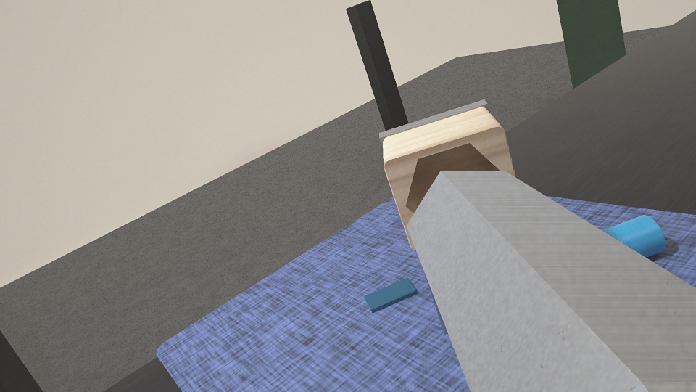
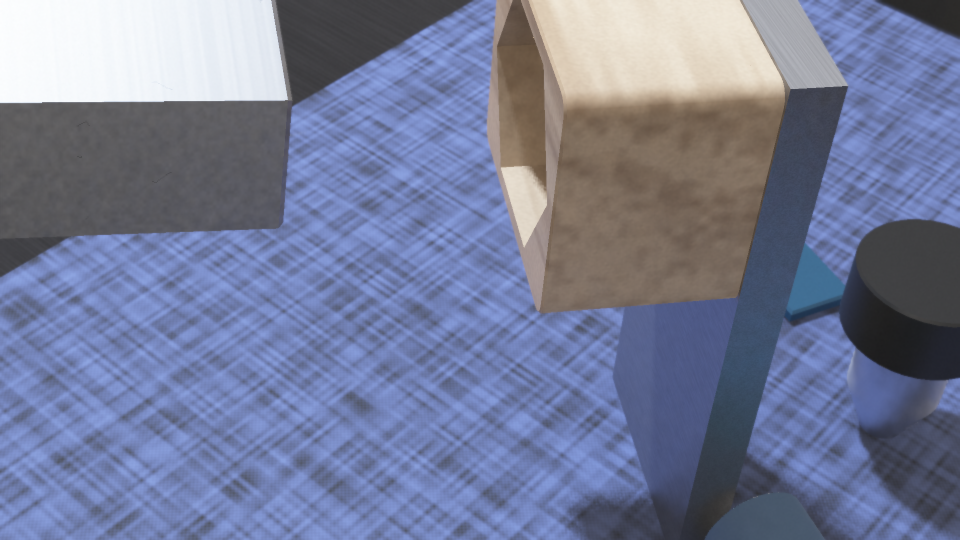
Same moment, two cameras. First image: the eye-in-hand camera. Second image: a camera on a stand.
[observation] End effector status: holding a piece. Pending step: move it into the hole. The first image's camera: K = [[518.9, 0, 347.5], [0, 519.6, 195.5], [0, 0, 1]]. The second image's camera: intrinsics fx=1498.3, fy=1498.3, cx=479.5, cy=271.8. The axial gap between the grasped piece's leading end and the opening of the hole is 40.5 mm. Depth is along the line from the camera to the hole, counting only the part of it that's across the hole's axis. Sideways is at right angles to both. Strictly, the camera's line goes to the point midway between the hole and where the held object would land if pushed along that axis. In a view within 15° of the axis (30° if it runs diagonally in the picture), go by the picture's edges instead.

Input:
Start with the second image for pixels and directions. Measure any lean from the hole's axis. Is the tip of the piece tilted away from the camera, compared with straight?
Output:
Yes
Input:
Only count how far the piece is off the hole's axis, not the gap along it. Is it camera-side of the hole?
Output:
Yes.
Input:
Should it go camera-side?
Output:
No.
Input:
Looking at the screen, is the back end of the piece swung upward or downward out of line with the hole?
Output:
upward
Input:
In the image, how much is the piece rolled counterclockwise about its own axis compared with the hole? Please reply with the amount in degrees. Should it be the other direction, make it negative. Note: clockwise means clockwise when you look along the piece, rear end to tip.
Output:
-19
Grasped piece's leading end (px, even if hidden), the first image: (469, 224)
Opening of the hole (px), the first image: (455, 191)
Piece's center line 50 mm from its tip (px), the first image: (517, 284)
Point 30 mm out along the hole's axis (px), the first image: (467, 223)
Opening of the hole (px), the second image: (520, 120)
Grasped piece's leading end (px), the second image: (265, 112)
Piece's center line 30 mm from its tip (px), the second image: (63, 114)
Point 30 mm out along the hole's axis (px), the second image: (333, 131)
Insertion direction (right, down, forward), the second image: [0.98, -0.07, 0.17]
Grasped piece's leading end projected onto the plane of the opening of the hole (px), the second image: (522, 97)
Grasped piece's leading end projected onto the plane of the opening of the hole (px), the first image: (452, 181)
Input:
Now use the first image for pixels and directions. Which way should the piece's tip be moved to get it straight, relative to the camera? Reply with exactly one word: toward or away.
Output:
toward
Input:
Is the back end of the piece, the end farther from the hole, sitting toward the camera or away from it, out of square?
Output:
Toward the camera
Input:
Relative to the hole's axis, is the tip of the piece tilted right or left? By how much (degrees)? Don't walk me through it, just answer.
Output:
Left, 6 deg
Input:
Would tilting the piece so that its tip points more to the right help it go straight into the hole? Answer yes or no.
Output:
yes
